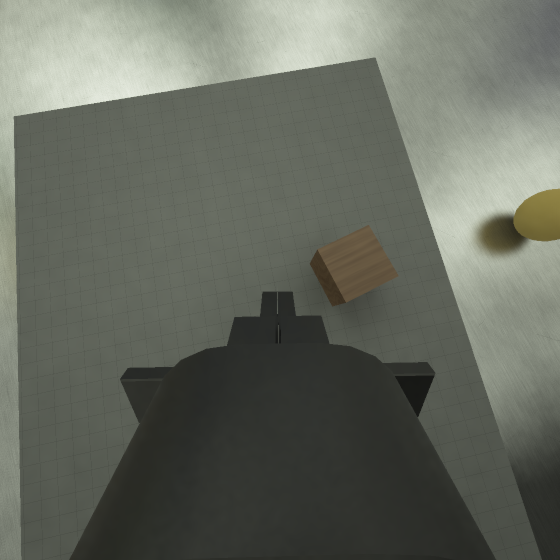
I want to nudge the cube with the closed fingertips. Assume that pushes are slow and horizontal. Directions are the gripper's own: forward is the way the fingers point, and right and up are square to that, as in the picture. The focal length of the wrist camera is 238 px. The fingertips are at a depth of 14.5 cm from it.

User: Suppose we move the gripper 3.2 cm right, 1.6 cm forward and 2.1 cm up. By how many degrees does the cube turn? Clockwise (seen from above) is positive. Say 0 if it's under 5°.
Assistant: 23
